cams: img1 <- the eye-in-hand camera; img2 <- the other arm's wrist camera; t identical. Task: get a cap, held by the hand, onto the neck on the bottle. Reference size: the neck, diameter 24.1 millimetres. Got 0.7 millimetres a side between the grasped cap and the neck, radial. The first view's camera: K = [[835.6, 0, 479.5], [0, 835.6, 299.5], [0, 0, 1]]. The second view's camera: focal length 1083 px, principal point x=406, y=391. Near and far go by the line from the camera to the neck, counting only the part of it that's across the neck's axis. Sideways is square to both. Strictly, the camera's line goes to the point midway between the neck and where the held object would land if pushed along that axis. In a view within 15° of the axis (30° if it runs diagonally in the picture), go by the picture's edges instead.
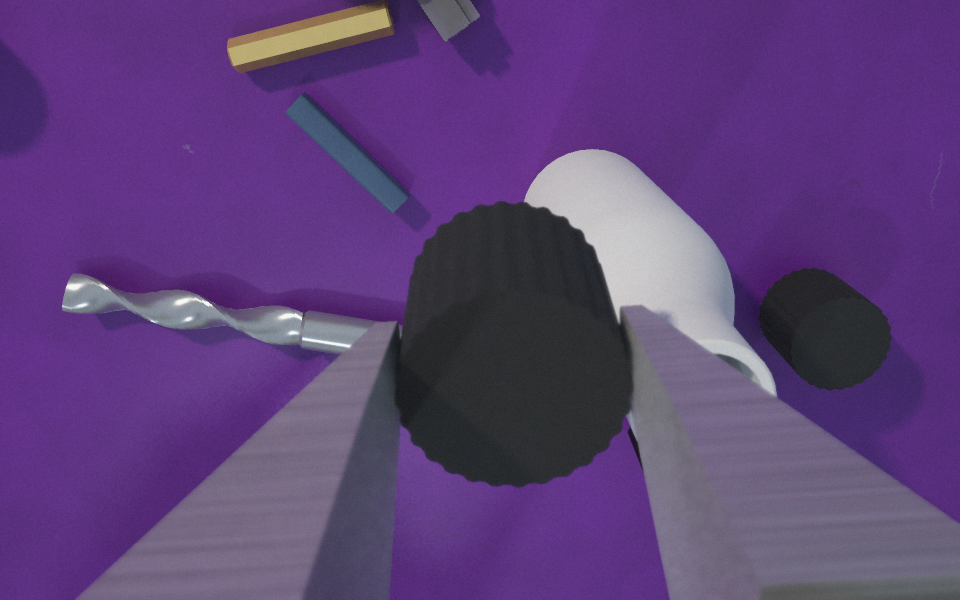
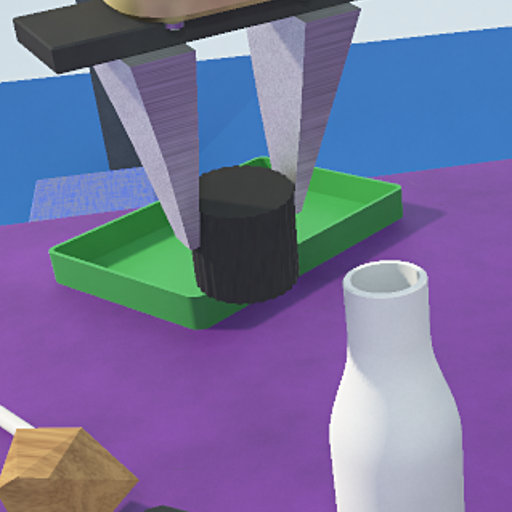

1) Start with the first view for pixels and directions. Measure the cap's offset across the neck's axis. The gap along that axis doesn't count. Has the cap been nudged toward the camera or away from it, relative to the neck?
Toward it
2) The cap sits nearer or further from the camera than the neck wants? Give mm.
Nearer, 32.6 mm.
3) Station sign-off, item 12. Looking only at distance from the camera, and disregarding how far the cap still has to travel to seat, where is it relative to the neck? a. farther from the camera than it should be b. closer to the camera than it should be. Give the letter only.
b
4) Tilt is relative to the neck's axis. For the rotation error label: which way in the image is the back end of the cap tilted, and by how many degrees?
Left, 5°
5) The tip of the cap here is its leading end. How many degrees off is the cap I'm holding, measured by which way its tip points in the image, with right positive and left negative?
5°
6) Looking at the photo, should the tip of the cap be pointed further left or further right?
It should be pointed further left.
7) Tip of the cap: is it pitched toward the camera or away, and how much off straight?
Toward, 7°
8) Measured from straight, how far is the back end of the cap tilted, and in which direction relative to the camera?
7°, away from the camera
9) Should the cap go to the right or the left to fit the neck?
It should go to the right.
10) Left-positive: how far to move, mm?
-20.9 mm
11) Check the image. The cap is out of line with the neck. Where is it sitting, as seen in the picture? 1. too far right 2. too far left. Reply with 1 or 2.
2
